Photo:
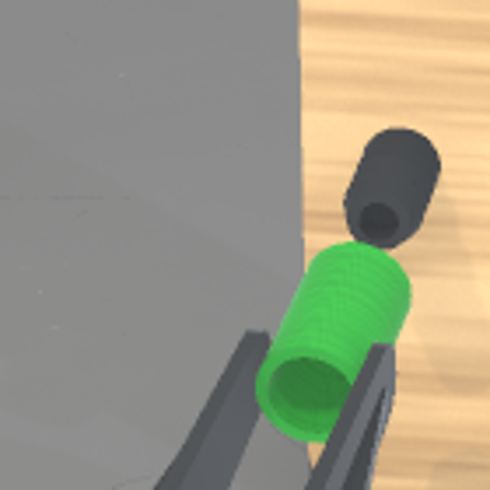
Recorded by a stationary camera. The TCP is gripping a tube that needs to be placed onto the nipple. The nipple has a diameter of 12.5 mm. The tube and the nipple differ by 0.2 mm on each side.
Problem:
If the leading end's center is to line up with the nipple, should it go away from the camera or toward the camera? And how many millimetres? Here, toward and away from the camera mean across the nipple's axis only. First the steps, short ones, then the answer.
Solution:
Leading end at (358,288), nipple at (378,221)
Gap along the axis ≈ 8.3 mm
Pushed straight on, it lands at (368,263)
Its miss has a component of 42.7 px away from the camera
Scale that way ≈ 5.86 px/mm
Offset = 42.7 / 5.86 = 7.3 mm
Answer: Toward, 7.3 mm
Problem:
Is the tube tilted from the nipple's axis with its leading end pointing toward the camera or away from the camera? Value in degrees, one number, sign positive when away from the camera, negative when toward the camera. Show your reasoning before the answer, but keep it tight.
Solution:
Leading end at (358,288)
20 mm back along its center line: (326,361)
If it were straight, that would be at (334,349)
The difference has a component of 14.0 px away from the camera
At about 6.02 px/mm, that's 14.0 / 6.02 = 2.3 mm
Its back end leans asin(2.3 / 20) = 7° that way, so its leading end points toward the camera
Answer: -7
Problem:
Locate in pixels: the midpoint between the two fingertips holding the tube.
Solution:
(325,356)
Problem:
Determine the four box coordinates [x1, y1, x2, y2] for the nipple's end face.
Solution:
[346, 192, 410, 251]
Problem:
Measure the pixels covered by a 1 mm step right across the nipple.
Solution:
6.6
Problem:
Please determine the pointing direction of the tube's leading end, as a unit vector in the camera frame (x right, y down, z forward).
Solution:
[0.23, -0.47, 0.85]
